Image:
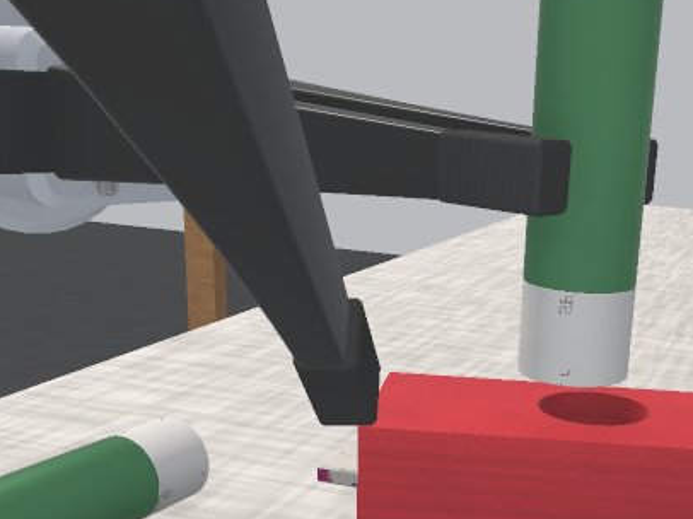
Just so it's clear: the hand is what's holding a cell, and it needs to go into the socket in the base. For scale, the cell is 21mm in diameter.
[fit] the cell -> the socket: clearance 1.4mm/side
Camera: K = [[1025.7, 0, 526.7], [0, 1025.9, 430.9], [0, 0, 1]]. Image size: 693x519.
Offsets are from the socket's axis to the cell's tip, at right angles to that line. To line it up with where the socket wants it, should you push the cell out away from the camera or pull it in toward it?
Push out

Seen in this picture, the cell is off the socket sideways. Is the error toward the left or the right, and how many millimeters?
Toward the left, 4.8 mm

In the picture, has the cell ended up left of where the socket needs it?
Yes

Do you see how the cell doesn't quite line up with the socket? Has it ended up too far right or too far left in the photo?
It's ended up too far left.
